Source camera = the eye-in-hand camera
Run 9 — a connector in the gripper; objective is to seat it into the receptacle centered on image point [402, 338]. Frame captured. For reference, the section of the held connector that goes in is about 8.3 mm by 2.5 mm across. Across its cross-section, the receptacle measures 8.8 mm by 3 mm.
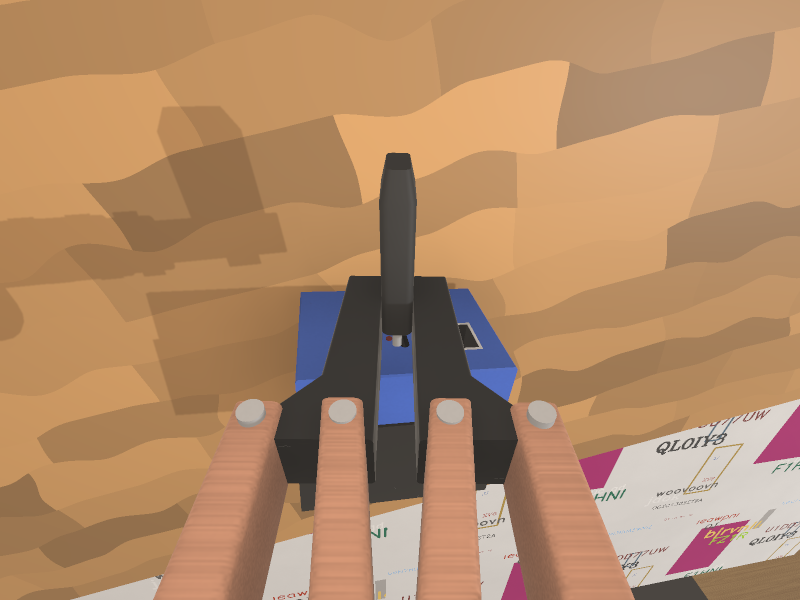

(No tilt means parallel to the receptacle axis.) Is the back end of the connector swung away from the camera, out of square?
No

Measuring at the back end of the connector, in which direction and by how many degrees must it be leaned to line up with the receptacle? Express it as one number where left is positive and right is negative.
-4°

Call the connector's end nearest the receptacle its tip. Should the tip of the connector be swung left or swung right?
It should be swung left.

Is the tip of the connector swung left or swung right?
It's swung right.

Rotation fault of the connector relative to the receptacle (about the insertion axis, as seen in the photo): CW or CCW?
CW

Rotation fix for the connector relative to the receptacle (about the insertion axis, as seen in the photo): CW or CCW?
CCW

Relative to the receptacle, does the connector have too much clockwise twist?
Yes.

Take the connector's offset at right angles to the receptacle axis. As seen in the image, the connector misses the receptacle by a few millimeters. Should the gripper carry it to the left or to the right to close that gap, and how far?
To the right, 1.7 mm

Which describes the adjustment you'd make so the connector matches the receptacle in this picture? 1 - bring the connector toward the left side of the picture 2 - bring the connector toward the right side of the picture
2

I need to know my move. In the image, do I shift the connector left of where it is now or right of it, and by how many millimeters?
Right of it, 1.7 mm

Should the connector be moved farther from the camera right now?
Yes

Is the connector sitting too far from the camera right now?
No
